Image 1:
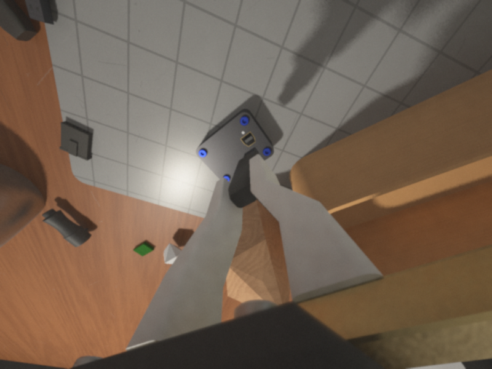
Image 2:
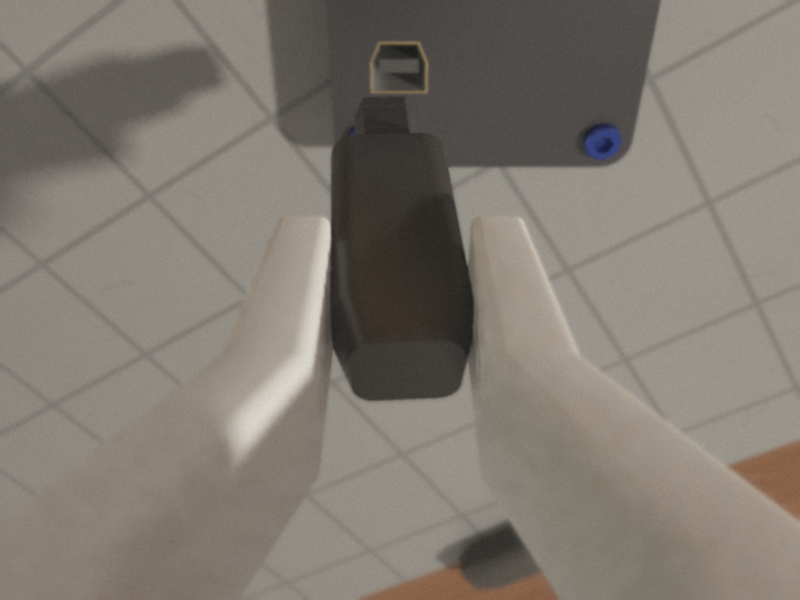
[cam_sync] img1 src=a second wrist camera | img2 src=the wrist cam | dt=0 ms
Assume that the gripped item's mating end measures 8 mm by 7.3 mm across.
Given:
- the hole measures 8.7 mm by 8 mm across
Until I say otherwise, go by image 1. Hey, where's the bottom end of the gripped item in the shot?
(253, 154)
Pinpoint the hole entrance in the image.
(248, 139)
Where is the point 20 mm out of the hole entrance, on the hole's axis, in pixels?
(247, 149)
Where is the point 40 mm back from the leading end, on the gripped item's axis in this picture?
(245, 189)
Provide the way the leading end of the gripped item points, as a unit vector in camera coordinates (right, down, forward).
[0.12, -0.52, 0.84]
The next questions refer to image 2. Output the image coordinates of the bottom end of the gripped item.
(383, 120)
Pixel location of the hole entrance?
(399, 68)
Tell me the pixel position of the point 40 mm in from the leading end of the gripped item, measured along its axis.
(402, 322)
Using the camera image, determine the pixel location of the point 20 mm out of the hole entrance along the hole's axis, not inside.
(398, 124)
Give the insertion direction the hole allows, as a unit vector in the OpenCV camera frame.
[0.00, -0.63, 0.78]
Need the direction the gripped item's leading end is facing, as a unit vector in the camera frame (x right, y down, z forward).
[-0.06, -0.67, 0.74]
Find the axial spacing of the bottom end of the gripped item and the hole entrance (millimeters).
24.9 mm
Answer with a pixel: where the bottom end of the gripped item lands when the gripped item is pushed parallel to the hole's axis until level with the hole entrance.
(386, 49)
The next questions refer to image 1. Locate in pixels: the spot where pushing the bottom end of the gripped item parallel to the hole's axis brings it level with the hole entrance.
(253, 141)
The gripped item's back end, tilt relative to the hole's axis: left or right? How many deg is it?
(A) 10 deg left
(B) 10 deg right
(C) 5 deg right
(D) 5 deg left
D
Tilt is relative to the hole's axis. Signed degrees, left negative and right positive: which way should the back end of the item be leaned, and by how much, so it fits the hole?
+5°
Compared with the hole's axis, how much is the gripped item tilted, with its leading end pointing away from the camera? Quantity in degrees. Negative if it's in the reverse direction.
0
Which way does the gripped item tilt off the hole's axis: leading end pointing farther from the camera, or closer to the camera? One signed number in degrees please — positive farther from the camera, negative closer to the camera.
0
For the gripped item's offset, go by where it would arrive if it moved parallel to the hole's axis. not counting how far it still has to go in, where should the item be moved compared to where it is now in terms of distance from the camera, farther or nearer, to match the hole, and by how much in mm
nearer, 1.1 mm
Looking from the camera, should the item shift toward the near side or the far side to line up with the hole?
Near side
